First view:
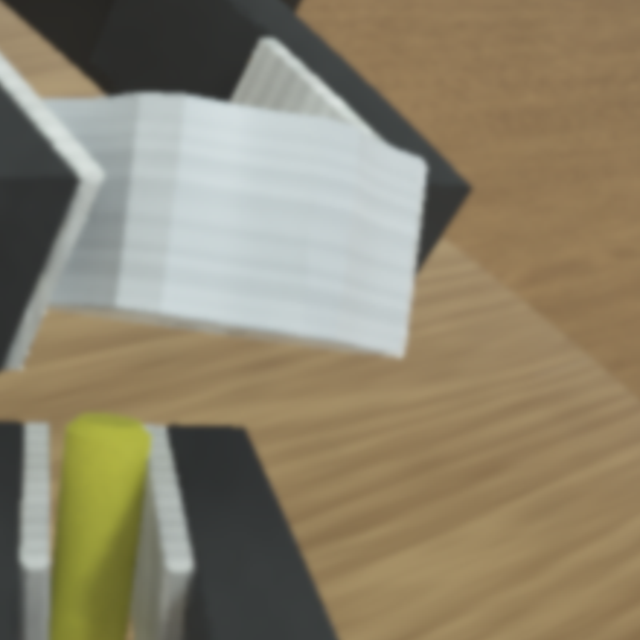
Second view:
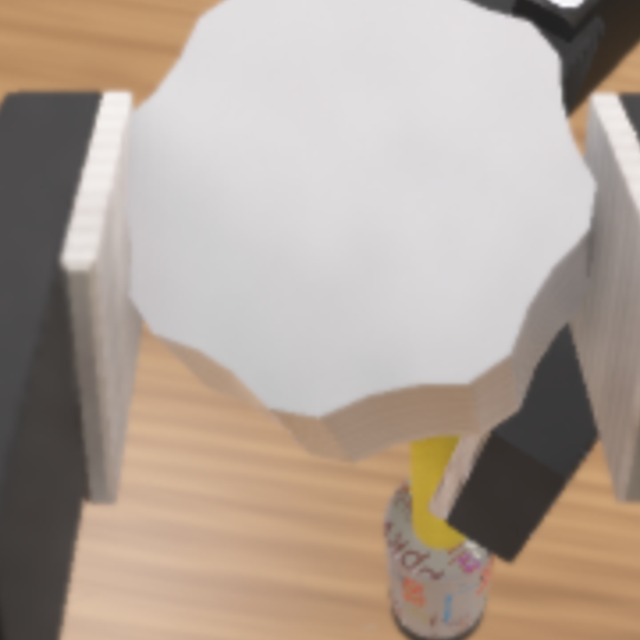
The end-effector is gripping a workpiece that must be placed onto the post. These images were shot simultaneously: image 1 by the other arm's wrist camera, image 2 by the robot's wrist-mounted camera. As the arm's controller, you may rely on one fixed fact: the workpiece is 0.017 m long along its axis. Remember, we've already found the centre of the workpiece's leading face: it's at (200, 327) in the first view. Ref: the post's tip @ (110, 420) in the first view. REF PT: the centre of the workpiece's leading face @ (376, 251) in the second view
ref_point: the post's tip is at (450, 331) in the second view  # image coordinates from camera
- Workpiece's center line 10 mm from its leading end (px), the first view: (214, 216)
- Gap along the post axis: 9 mm
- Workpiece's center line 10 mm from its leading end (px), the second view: (359, 207)
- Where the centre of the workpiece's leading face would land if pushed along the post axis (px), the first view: (188, 427)

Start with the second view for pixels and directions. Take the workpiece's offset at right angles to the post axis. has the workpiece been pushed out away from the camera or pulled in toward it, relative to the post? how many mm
pushed out away from the camera, 4 mm

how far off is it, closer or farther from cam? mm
farther, 4 mm
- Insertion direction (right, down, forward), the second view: [0.13, 0.40, 0.91]

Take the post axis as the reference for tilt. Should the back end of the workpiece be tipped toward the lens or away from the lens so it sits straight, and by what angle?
Away from the lens, 5.3°
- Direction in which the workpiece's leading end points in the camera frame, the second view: [0.23, 0.31, 0.92]
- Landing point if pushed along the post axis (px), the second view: (380, 294)

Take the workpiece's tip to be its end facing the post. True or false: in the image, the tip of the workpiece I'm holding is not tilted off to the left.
True

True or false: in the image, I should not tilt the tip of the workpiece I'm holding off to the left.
False

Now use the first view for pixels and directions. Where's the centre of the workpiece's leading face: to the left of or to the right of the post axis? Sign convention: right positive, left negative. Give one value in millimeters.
7

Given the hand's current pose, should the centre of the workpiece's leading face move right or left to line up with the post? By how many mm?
7 mm left
